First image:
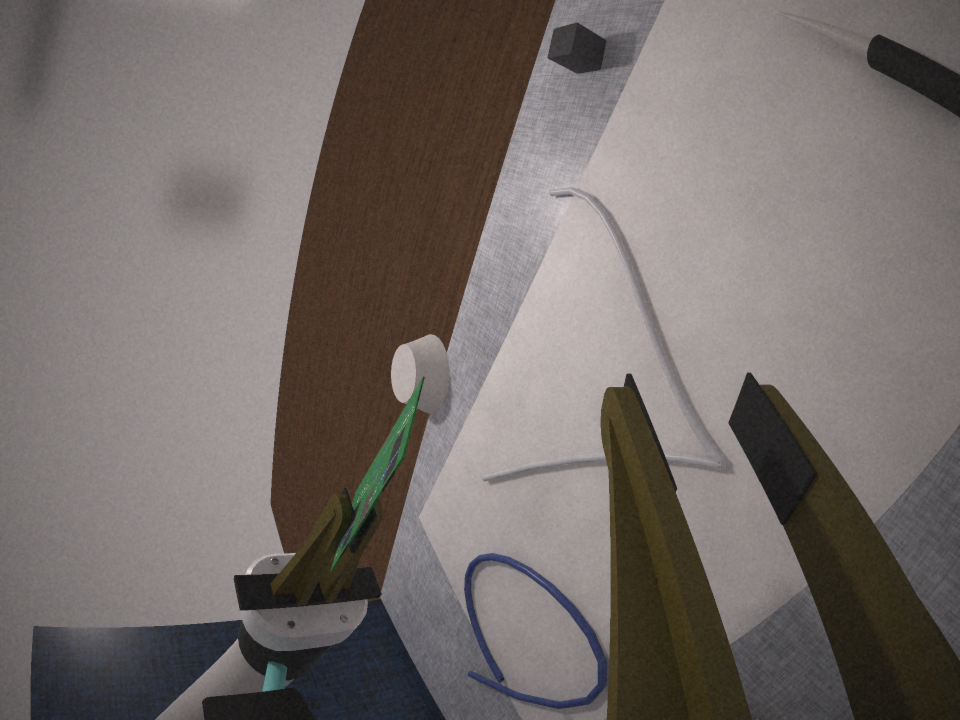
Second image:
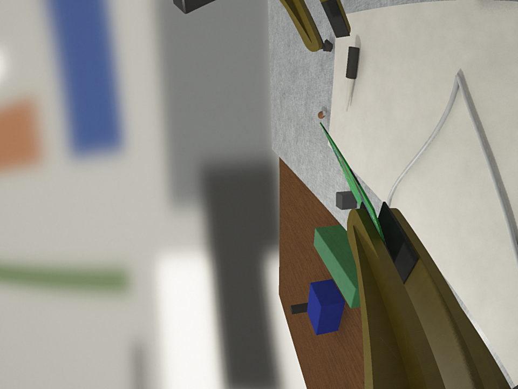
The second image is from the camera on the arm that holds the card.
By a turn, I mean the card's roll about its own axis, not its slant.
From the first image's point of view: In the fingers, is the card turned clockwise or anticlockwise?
clockwise
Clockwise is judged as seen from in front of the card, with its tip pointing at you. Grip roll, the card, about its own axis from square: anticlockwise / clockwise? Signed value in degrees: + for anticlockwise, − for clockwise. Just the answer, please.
-31
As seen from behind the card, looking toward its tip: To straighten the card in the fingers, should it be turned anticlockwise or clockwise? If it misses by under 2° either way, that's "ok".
clockwise
